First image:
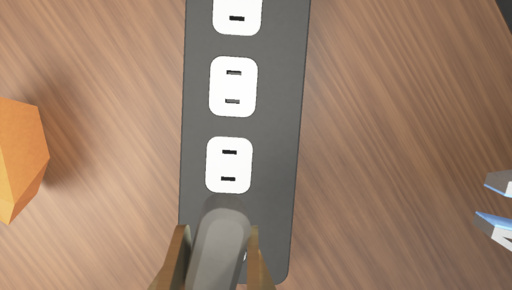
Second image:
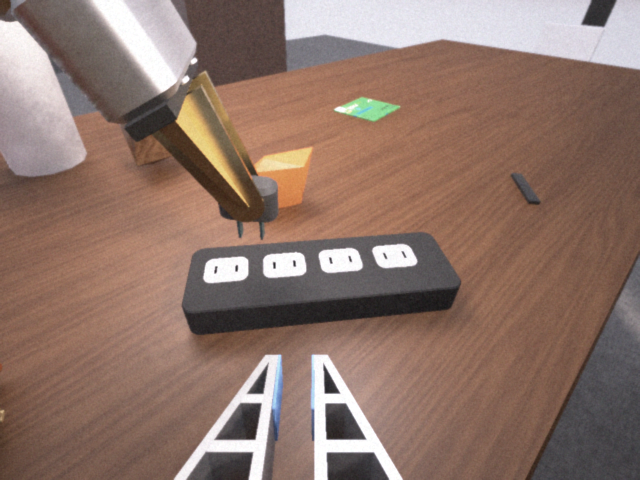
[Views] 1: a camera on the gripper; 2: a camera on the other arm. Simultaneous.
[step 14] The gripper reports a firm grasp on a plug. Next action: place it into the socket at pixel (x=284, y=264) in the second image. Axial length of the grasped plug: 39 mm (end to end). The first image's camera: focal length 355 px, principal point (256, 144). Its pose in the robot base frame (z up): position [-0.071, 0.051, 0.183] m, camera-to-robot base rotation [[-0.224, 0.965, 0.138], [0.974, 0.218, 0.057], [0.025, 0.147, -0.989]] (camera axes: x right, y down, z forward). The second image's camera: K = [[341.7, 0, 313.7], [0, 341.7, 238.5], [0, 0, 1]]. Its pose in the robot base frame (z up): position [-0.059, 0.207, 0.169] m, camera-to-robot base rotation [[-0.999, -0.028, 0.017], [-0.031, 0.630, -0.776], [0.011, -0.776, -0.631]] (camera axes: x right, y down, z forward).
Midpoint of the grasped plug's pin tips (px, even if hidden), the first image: (216, 219)
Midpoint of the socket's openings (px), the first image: (228, 165)
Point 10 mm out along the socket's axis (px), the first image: (227, 170)
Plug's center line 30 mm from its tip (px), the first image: (217, 249)
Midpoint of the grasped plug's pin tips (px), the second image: (252, 235)
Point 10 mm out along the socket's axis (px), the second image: (283, 252)
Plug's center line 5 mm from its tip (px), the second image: (251, 229)
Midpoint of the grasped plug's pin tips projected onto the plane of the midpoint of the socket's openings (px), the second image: (255, 263)
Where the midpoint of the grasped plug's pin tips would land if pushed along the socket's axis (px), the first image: (220, 202)
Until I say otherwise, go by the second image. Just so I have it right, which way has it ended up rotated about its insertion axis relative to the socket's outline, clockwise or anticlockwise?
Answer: Clockwise
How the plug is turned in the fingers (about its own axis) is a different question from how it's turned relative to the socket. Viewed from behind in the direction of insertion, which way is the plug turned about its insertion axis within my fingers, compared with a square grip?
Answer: Clockwise
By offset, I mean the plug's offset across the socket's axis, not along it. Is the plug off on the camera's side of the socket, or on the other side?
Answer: the other side
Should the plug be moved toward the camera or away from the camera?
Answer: toward the camera
